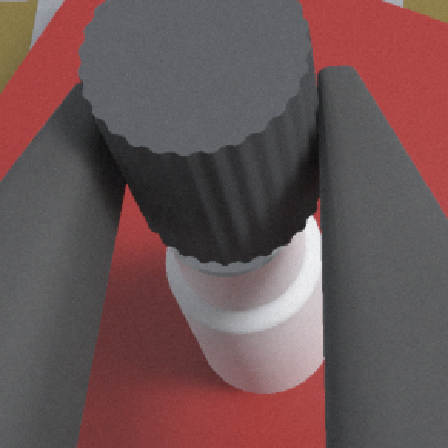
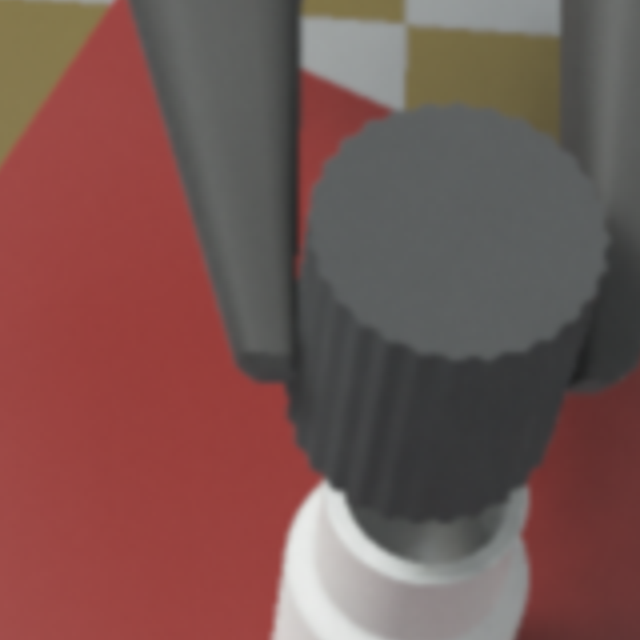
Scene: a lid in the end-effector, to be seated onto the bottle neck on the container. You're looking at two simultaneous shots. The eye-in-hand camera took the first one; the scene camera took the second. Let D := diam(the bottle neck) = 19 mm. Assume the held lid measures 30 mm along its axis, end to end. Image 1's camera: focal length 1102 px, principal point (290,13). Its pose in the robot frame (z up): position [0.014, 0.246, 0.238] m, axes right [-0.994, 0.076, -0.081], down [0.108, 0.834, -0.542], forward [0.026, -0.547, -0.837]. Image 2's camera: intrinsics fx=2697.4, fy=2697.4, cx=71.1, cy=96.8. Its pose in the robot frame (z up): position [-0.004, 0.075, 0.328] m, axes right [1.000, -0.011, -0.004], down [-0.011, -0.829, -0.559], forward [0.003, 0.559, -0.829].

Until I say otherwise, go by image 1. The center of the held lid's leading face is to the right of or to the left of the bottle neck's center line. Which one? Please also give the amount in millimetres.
right, 1.6 mm

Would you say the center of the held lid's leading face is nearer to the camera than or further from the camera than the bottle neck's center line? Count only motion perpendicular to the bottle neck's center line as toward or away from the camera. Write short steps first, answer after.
Image 1: bottom at (230,172), bottle neck at (229,208)
Image 2: bottom at (419,400), bottle neck at (425,488)
Let g be the gap along the axis, d the offset away from image 1's camera, and s the offset to the right in image 1
s ≈ 1.6 mm
In image 1 it looks 4.1 mm out along the axis: 0.41 g + 0.91 d - 0.01 s = 4.1
In image 2 it looks 7.4 mm out along the axis: 0.45 g - 0.77 d - 0.45 s = 7.4
Solving: g = 14.6 mm, d = -2.0 mm
=> nearer
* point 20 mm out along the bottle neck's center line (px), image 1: (208,143)
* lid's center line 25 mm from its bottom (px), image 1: (200,72)
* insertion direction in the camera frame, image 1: [0.08, 0.54, 0.84]
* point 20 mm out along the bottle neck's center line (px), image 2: (449,387)
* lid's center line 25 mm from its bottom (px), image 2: (450,258)
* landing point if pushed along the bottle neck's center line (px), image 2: (403,473)
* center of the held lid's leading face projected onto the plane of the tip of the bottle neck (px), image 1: (244,217)
